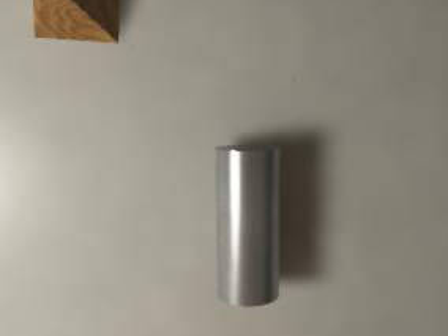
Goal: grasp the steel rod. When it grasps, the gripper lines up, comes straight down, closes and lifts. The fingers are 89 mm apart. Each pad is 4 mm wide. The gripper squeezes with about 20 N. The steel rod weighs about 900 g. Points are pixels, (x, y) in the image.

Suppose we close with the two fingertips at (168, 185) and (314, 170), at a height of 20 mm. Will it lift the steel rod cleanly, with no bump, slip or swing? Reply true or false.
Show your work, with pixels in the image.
Way in: clear.
The fingers overlap it by 20 mm from their tips.
Width at the pads: 39 mm
Once gripped, the pads press on it head-on.
Weight: about 900 g
Center of mass: (248, 223), 29 mm horizontally from the middle of where it's gripped
That's more twist than the pads can resist.
Answer: false
